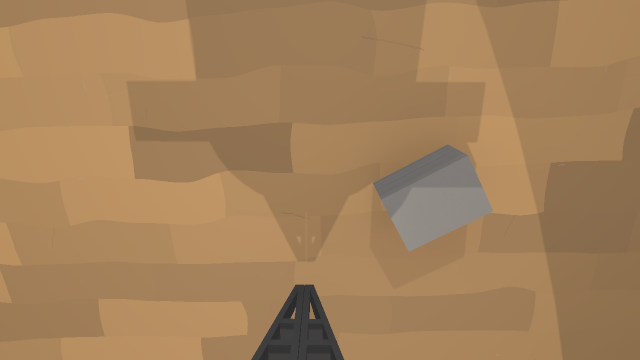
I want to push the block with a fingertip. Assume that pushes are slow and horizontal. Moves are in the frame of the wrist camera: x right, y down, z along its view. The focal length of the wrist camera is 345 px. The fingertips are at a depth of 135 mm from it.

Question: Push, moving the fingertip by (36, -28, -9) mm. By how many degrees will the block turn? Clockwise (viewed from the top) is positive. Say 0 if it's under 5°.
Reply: 0
